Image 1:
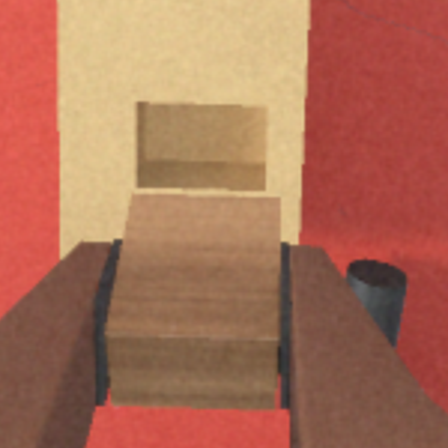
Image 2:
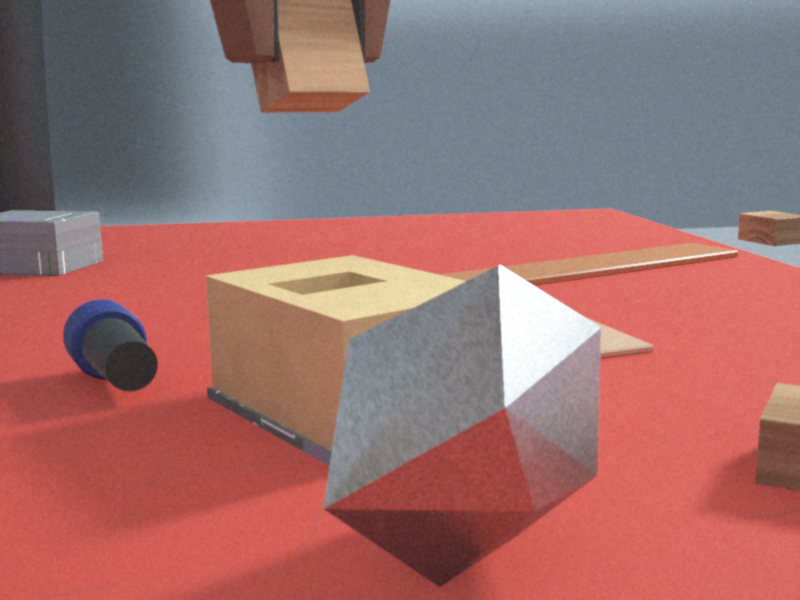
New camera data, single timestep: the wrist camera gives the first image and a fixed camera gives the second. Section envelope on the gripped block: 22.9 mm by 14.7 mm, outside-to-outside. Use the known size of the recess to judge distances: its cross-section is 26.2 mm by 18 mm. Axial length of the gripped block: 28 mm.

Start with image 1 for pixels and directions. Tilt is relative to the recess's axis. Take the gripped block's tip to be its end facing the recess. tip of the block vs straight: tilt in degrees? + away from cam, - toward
-19°
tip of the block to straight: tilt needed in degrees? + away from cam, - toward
+19°
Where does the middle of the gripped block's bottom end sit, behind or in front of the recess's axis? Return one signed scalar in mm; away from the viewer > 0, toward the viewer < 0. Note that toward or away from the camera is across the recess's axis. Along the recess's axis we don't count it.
-3.2
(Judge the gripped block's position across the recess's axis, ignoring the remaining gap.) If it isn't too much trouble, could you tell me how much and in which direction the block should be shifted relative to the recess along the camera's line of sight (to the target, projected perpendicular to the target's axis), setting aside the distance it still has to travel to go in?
3.2 mm away from the camera
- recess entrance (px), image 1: (201, 147)
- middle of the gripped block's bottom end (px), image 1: (207, 230)
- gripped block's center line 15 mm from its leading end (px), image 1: (199, 302)
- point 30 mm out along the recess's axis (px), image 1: (191, 206)
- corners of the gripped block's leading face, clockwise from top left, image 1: (131, 192), (281, 196), (279, 266), (136, 261)
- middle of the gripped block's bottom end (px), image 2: (315, 102)
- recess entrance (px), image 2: (327, 282)
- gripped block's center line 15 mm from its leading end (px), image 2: (303, 44)
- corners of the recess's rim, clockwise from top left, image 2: (266, 283), (349, 271), (388, 281), (302, 295)
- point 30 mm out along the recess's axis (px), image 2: (323, 166)
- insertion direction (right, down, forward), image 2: [0.01, 0.98, 0.22]
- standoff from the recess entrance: 45.8 mm
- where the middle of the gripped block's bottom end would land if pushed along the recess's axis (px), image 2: (321, 285)
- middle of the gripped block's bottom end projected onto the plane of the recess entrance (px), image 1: (219, 134)
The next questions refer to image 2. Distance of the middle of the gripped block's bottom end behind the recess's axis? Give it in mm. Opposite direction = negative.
-4.2
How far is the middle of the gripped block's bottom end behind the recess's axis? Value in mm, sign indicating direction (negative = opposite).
-4.2
